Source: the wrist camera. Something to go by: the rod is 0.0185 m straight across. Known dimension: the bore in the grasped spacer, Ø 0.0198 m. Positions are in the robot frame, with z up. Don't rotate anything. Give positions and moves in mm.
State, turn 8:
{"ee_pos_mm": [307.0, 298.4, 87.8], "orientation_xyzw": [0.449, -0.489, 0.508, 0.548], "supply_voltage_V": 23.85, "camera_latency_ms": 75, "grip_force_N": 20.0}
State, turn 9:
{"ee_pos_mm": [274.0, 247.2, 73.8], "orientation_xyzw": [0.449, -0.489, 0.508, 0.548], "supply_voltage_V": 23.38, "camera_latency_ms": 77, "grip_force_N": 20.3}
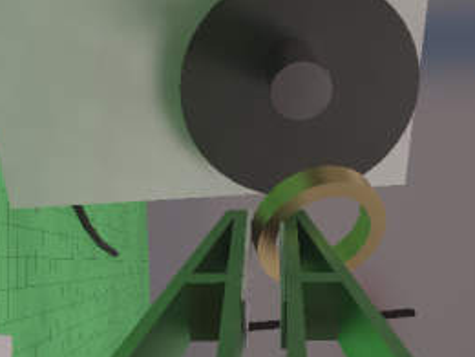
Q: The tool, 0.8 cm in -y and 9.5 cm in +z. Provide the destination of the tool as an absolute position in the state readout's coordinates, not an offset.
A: [274.0, 239.2, 168.8]

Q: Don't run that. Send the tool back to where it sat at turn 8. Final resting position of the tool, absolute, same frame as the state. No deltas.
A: [307.0, 298.4, 87.8]
